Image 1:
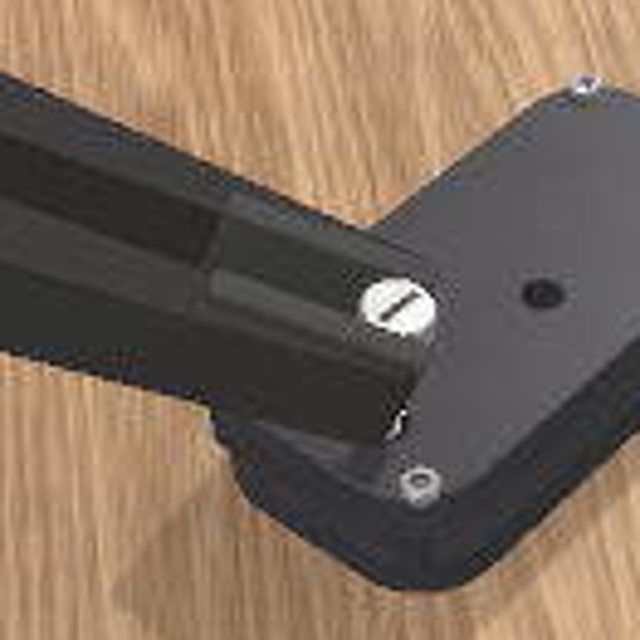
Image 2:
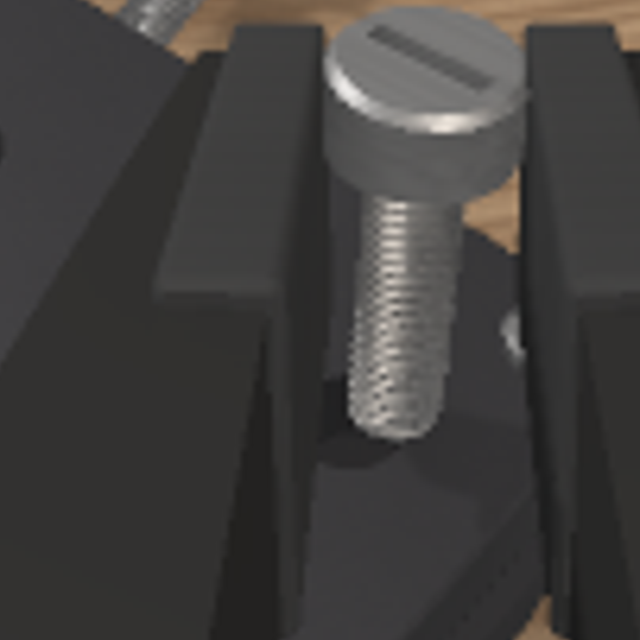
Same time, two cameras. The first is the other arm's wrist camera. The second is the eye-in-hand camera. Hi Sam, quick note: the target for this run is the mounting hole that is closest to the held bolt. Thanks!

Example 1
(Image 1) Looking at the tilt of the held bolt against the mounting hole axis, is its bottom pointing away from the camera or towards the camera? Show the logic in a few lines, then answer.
If it were straight, the held bolt would be seen about 44° from end-on
It's seen about 38° from end-on
Its back end leans 44 - 38 = 6° towards the camera, so its bottom points away from the camera
So: away
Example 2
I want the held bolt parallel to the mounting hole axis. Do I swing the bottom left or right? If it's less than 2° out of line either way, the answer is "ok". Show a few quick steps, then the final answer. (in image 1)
Bottom at (380, 426)
20 mm back along its center line: (393, 342)
If it were straight, that would be at (370, 332)
The difference has a component of 21.2 px right
At about 6.83 px/mm, that's 21.2 / 6.83 = 3.1 mm
Its back end leans asin(3.1 / 20) = 9° that way, so its bottom points left
So: right
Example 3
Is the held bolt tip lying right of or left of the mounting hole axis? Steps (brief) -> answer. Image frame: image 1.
Bottom at (380, 426), mounting hole at (387, 425)
Gap along the axis ≈ 2.7 mm
Pushed straight in, it lands at (381, 438)
Its miss has a component of 7.0 px left
Scale that way ≈ 6.45 px/mm
Offset = 7.0 / 6.45 = 1.1 mm
So: left
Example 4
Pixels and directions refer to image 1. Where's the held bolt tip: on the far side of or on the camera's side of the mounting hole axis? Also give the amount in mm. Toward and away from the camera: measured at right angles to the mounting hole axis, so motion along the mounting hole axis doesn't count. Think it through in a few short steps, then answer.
Image 1: bottom at (380, 426), mounting hole at (387, 425)
Image 2: bottom at (393, 407), mounting hole at (351, 421)
Let g be the gap along the axis, d the offset away from image 1's camera, and s the offset to the right in image 1
s ≈ -1.1 mm
In image 1 it looks 0.0 mm out along the axis: 0.69 g + 0.72 d = 0.0
In image 2 it looks 2.7 mm across the axis (right is positive): -1.0 d - 0.09 s = 2.7
Solving: g = 2.7 mm, d = -2.6 mm
So: 2.6 mm to the camera's side
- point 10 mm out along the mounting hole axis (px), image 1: (383, 380)
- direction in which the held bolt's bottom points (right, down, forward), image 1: [-0.18, 0.57, 0.80]
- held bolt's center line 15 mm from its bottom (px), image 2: (411, 236)
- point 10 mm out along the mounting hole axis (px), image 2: (346, 335)
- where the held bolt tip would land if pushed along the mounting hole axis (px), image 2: (394, 430)
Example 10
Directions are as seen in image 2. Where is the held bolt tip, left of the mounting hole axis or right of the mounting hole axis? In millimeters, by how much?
2.7 mm right
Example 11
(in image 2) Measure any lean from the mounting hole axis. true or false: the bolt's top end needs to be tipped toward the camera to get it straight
true
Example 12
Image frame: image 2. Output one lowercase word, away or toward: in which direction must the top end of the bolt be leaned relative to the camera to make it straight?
toward
